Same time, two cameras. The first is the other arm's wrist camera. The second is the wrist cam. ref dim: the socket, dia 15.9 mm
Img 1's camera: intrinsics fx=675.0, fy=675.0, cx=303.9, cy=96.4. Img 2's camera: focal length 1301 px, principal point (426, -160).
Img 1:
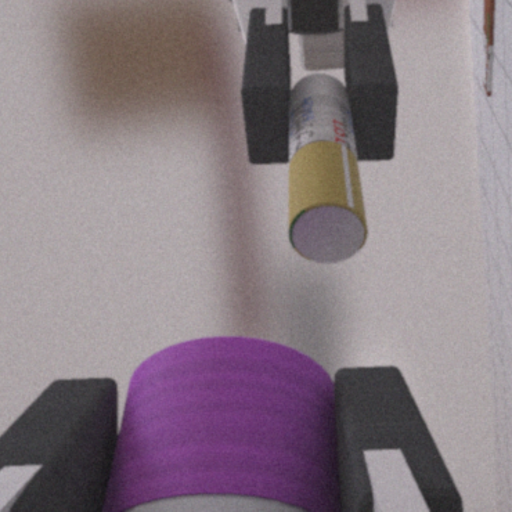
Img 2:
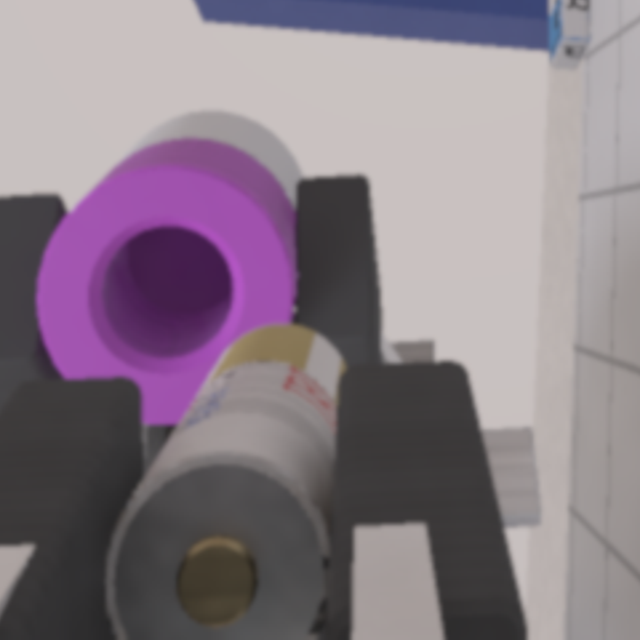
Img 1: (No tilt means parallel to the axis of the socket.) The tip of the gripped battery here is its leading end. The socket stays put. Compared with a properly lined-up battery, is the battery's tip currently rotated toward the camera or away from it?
The tip is rotated 8° toward the camera.
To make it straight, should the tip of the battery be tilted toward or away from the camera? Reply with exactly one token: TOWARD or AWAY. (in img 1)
AWAY
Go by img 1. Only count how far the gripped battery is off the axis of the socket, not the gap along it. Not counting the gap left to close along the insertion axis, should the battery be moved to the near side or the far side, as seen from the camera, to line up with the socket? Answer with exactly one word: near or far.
far
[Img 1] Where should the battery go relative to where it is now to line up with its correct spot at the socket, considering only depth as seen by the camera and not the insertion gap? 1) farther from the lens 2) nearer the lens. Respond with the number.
1
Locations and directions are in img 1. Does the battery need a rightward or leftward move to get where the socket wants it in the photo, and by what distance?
Leftward, 15.1 mm
